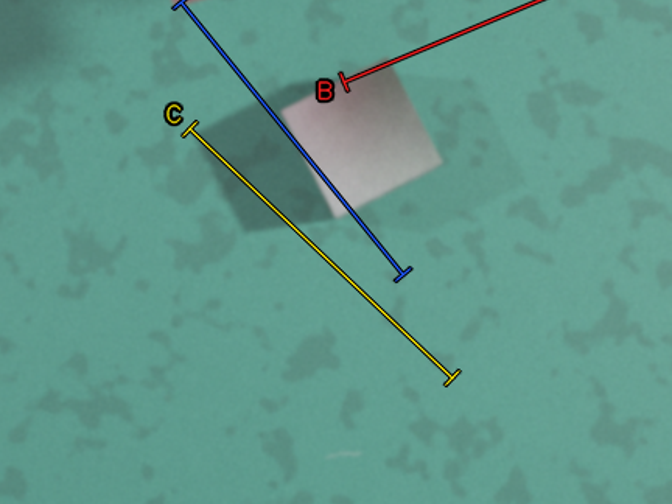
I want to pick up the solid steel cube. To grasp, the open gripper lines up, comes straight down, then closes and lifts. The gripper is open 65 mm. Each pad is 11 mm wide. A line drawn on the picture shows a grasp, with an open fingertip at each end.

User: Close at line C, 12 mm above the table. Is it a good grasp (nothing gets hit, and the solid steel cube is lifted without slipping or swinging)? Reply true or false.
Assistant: false
